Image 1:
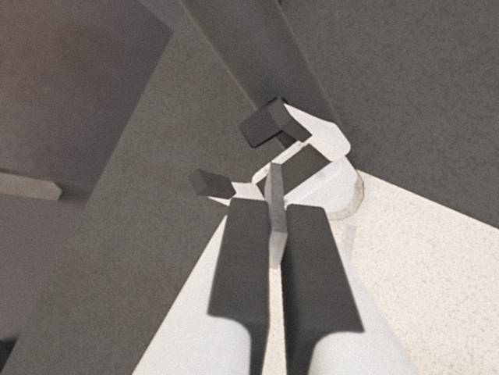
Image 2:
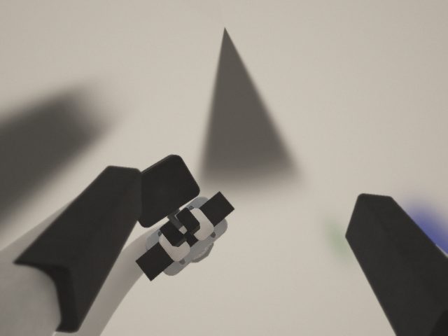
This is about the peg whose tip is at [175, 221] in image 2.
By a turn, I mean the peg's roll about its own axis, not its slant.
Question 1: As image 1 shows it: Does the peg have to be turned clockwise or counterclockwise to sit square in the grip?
Counterclockwise
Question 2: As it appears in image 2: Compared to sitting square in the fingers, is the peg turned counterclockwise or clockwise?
Counterclockwise
